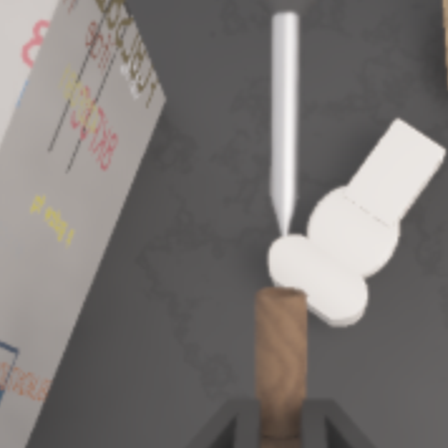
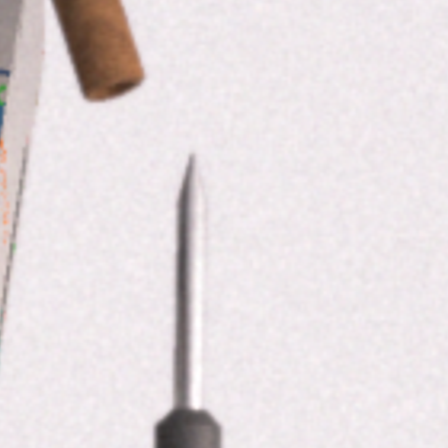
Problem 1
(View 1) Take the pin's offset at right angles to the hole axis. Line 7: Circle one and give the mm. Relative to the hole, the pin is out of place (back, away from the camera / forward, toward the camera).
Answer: Forward, toward the camera, 6.4 mm

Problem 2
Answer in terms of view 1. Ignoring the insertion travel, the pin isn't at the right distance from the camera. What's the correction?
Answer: Move it farther from the camera.

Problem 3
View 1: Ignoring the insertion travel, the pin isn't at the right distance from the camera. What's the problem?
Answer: It's too close to the camera.

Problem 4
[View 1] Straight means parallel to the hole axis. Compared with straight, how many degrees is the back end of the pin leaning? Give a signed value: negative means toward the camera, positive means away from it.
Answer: +19°

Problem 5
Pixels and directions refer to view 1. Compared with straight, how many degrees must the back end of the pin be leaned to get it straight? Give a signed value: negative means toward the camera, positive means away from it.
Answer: -19°
